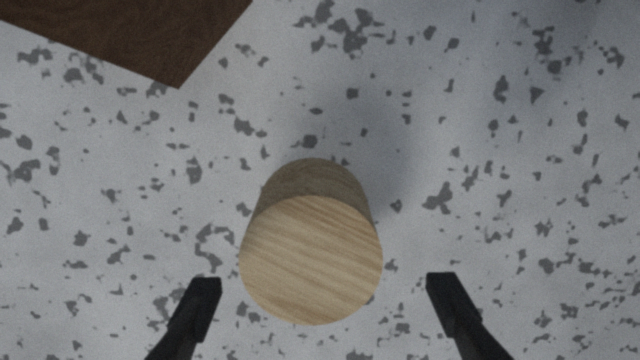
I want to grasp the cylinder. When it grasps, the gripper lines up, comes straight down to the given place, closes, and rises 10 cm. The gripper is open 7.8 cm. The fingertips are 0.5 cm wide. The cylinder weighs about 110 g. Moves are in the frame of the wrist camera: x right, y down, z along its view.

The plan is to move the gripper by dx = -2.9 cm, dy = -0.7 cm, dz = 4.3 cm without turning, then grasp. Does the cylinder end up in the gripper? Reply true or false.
false

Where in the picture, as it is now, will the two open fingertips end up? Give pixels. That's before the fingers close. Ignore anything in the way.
(182, 249) and (342, 246)

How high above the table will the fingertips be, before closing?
3.4 cm
